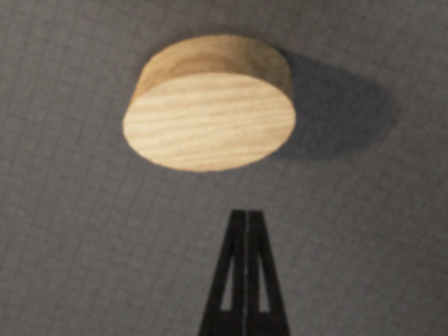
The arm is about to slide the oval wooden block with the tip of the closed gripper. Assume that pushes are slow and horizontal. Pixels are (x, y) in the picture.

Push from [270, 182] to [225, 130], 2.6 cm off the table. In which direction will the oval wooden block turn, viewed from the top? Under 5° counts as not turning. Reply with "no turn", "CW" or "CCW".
no turn
